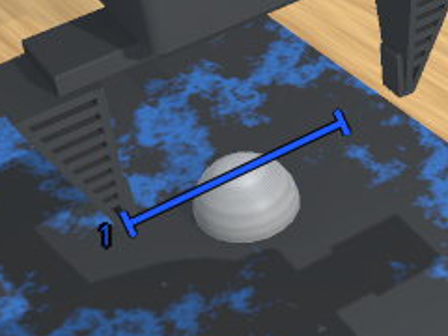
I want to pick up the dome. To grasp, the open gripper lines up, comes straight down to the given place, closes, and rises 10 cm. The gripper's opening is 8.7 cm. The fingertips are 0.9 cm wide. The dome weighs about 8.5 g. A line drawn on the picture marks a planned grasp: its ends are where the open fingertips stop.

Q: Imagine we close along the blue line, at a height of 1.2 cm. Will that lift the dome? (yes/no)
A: no
